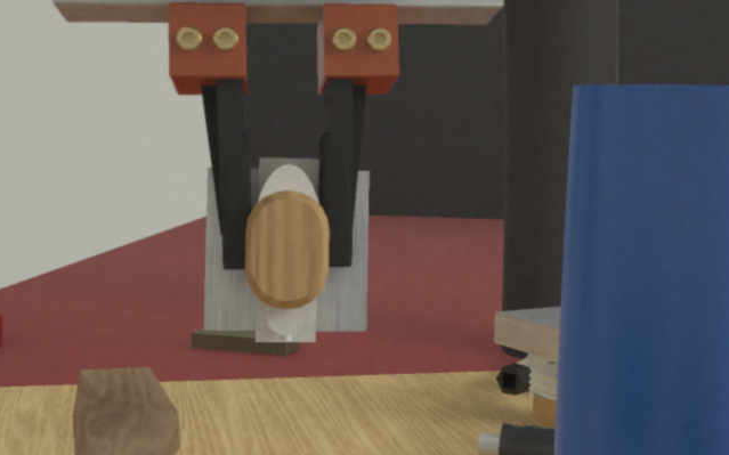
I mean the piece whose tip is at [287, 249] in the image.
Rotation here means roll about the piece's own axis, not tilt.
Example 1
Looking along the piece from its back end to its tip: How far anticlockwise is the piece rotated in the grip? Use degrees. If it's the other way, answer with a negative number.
2.1
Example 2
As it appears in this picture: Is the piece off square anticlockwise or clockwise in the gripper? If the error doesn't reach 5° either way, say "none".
none
